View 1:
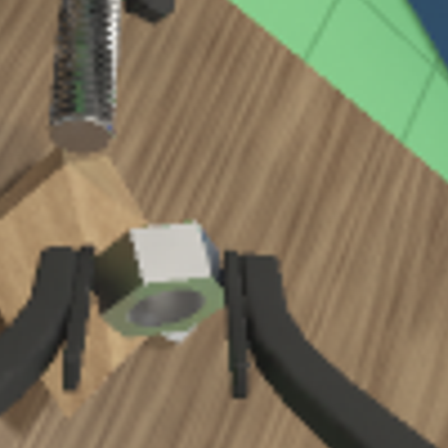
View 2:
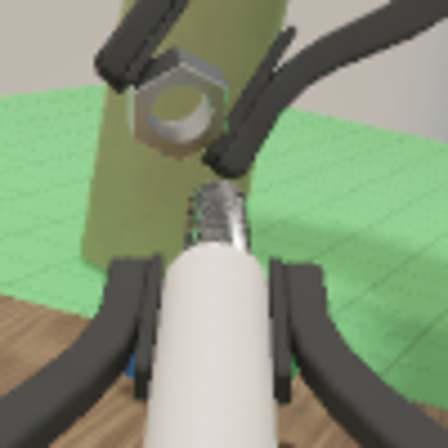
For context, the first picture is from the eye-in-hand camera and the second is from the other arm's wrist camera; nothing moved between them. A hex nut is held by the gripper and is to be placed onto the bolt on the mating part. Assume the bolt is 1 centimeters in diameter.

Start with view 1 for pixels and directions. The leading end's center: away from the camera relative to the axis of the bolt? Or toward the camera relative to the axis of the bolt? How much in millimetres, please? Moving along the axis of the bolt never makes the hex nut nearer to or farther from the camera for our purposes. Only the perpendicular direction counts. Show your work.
View 1: leading end at (153, 253), bolt at (80, 137)
View 2: leading end at (181, 114), bolt at (218, 209)
Let g be the gap along the axis, d the offset away from view 1's camera, and s the offset to the right in view 1
s ≈ 11.2 mm
In view 1 it looks 15.2 mm out along the axis: 0.83 g + 0.55 d - 0.02 s = 15.2
In view 2 it looks 16.0 mm out along the axis: 0.34 g - 0.75 d + 0.57 s = 16.0
Solving: g = 20.8 mm, d = -3.4 mm
Final answer: Toward, 3.4 mm
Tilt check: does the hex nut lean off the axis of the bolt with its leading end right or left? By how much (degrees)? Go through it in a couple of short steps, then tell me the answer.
Leading end at (153, 253)
10 mm back along its center line: (169, 318)
If it were straight, that would be at (150, 319)
The difference has a component of 18.5 px right
At about 7.47 px/mm, that's 18.5 / 7.47 = 2.5 mm
Its rear end leans asin(2.5 / 10) = 14° that way, so its leading end points left
Final answer: Left, 14°
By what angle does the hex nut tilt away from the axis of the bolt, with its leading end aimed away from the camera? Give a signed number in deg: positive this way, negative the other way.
0
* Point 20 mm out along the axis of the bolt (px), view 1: (72, 256)
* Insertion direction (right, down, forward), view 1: [0.05, -0.88, 0.47]
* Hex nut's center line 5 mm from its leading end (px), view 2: (176, 102)
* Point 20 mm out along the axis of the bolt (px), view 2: (219, 169)
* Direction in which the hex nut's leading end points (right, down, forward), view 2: [0.17, 0.51, -0.84]
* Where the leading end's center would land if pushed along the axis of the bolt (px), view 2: (176, 150)
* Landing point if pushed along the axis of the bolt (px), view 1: (157, 128)
